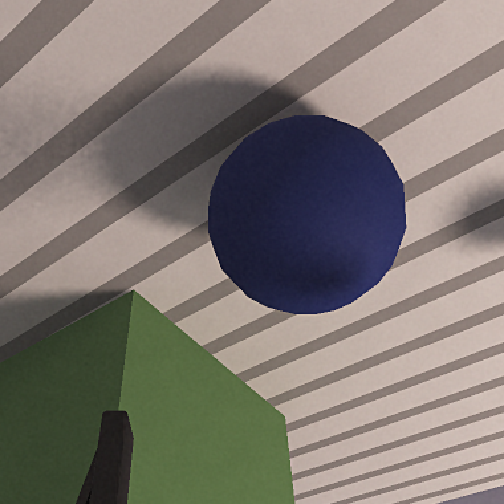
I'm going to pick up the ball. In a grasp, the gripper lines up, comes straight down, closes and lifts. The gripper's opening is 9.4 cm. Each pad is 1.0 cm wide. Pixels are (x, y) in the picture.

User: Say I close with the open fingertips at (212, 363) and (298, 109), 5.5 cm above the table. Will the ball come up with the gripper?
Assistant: No
